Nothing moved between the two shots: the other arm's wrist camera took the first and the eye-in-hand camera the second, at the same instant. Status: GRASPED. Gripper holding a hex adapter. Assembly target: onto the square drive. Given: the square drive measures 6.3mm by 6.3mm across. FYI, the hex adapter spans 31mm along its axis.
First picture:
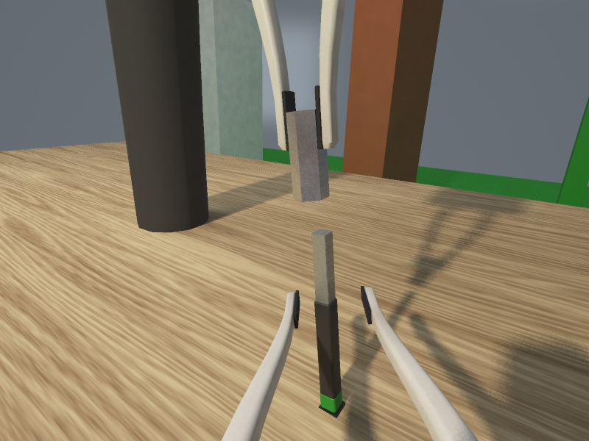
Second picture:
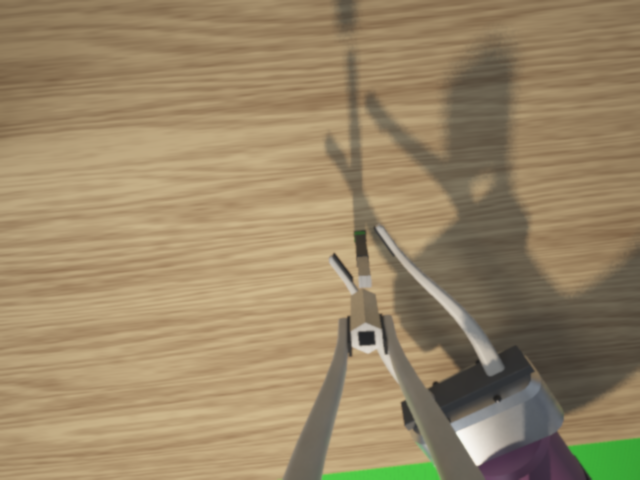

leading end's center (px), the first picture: (311, 198)
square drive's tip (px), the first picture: (321, 232)
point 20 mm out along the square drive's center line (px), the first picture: (319, 182)
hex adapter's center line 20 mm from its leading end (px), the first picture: (307, 144)
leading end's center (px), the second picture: (363, 301)
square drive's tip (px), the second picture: (365, 281)
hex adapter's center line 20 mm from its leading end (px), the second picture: (365, 323)
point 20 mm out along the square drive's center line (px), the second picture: (367, 299)
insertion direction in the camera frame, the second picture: [0.08, -0.28, 0.96]
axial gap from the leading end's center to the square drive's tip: 15 mm
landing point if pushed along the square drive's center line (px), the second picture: (362, 288)
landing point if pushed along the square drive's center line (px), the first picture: (313, 234)

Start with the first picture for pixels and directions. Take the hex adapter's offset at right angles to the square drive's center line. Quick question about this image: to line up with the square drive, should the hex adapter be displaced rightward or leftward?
It should be displaced rightward.

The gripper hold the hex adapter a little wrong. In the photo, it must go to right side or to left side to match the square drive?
Right side

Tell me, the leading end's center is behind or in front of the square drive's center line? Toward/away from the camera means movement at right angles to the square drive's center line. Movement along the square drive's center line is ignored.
in front

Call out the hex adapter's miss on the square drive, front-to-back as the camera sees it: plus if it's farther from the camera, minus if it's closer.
-2 mm

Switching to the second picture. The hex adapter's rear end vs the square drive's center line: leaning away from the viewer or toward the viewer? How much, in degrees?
1 deg away

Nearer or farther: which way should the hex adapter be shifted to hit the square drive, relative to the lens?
Nearer
